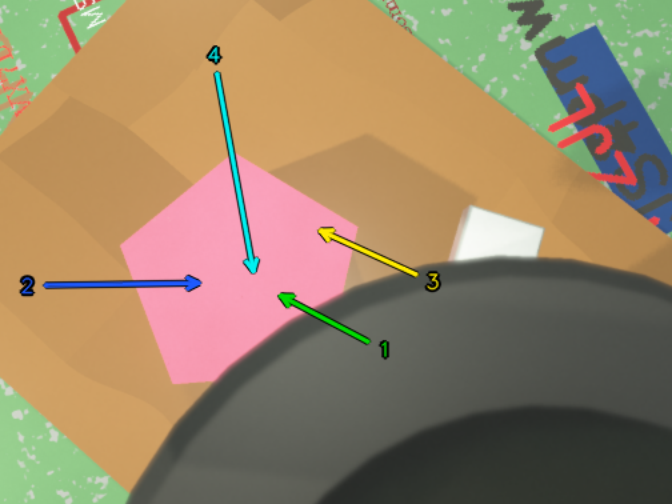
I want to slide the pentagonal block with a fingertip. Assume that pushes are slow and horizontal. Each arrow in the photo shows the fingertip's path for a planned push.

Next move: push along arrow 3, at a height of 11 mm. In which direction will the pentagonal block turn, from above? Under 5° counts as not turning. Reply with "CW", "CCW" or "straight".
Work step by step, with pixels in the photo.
The push goes from (416, 274) to (320, 230).
In the photo, it goes mostly left.
The center of mass is at (247, 278).
The push's line passes above the center of mass.
Pushing left, above the center of mass, turns it counterclockwise.
Answer: CCW
